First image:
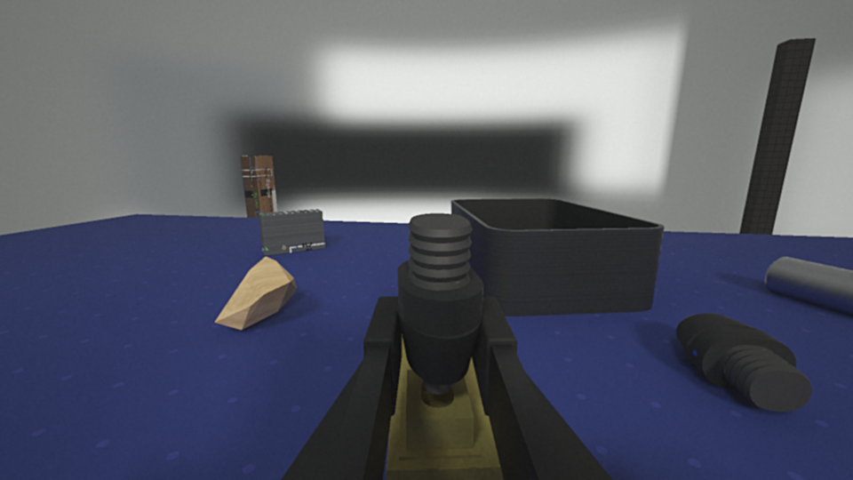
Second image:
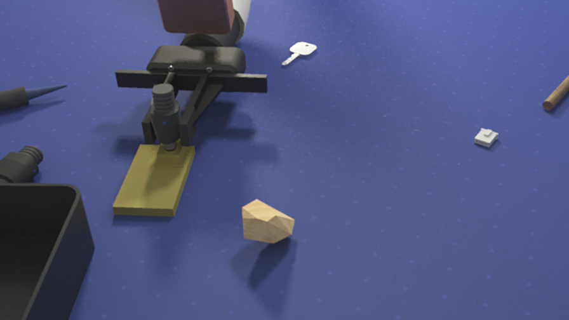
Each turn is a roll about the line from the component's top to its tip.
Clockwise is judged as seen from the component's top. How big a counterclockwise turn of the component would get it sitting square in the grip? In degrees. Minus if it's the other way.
-12
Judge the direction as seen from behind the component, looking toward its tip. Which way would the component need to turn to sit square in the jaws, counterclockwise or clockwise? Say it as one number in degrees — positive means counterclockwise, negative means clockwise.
-12
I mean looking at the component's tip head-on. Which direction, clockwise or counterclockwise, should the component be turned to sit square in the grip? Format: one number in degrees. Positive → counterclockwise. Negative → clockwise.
12
